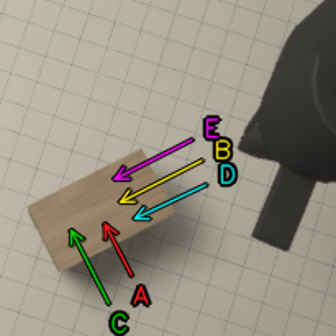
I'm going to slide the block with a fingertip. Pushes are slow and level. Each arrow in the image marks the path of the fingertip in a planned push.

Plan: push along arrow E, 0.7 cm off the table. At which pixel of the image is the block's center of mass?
(97, 213)

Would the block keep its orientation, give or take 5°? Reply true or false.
false
